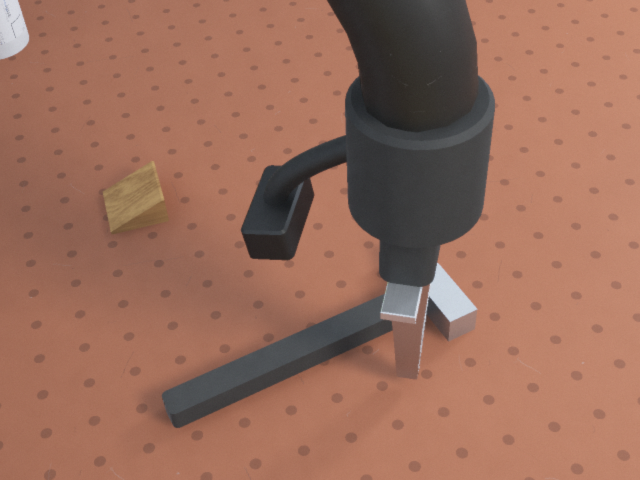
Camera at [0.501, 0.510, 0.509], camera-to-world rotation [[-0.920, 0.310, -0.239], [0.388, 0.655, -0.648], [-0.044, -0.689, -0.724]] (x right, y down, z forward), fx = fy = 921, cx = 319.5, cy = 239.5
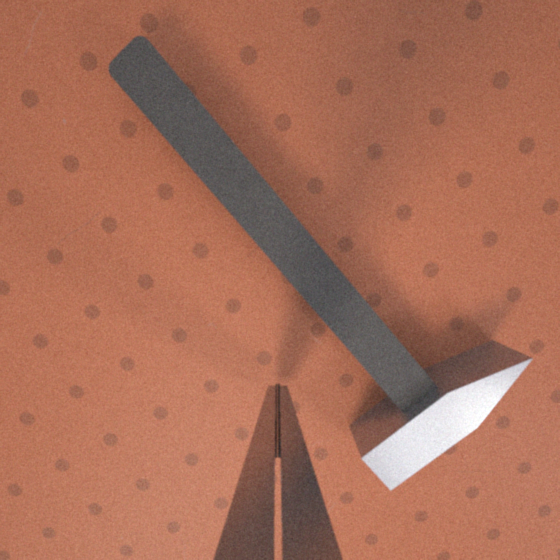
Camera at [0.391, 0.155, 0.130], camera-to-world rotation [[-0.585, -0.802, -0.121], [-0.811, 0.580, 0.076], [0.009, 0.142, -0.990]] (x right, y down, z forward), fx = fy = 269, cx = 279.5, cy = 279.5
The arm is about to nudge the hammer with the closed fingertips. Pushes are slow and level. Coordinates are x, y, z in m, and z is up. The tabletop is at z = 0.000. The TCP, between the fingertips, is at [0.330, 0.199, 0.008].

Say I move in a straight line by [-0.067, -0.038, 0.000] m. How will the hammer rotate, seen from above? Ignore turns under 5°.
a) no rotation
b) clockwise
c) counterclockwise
c

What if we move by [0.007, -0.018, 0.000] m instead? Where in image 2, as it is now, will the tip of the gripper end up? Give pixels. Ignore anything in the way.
[300, 364]
